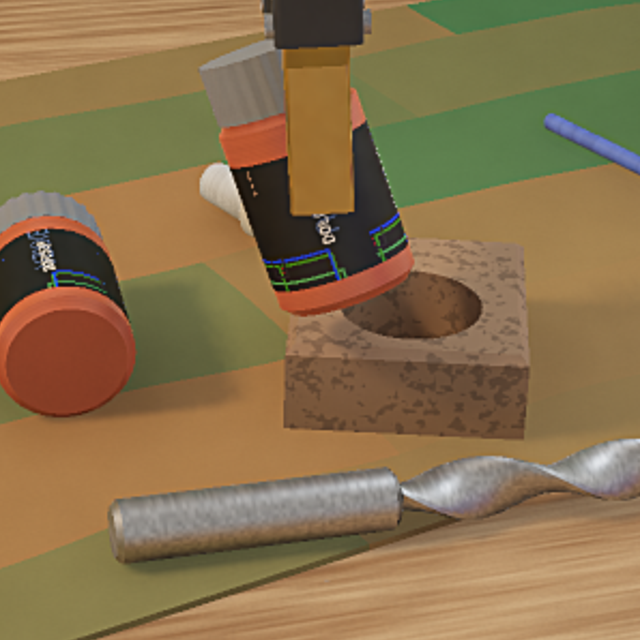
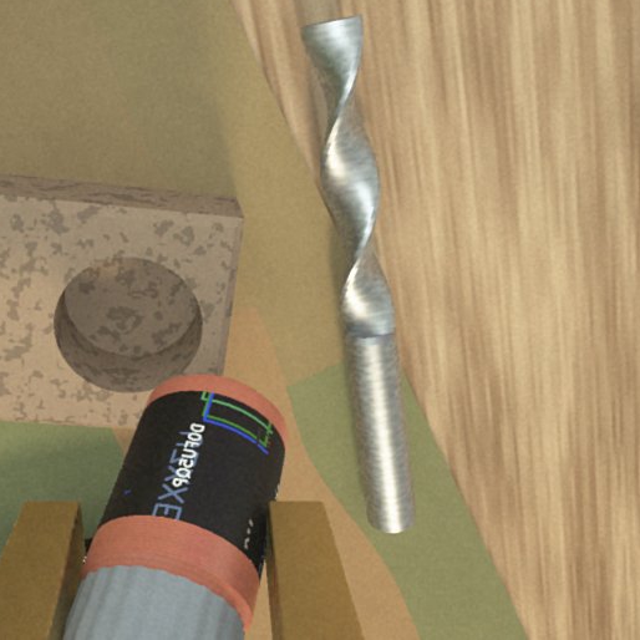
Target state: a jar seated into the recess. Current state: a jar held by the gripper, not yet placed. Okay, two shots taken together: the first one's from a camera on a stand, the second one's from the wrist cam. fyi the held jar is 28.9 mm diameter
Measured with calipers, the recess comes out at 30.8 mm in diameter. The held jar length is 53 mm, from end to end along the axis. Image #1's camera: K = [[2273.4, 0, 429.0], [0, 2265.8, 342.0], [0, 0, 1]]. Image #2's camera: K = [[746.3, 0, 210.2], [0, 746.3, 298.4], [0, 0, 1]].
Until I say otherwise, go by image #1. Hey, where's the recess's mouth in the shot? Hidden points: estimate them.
(410, 304)

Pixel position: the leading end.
(350, 292)

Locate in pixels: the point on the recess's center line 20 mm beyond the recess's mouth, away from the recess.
(415, 220)

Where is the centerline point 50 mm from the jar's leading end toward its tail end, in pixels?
(268, 60)

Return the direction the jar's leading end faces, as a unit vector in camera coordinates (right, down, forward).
[0.32, 0.92, 0.23]

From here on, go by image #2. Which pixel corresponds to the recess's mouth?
(128, 327)

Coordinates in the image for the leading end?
(218, 417)

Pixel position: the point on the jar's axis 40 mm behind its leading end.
(162, 607)

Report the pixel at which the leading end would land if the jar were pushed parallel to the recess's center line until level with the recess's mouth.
(214, 387)

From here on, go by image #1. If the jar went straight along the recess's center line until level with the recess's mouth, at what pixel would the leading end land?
(348, 345)

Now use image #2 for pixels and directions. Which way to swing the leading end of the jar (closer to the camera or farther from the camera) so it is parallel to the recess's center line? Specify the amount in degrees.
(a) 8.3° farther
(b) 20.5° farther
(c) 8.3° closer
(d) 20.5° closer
b

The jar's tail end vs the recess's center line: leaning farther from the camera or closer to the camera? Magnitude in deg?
farther, 20.5°

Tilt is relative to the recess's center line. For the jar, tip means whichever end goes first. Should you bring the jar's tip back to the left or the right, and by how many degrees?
The left, 16.6°

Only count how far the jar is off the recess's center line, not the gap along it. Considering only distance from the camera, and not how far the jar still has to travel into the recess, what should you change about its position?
Move it closer to the camera

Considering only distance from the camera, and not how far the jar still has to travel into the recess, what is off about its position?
It is too far from the camera
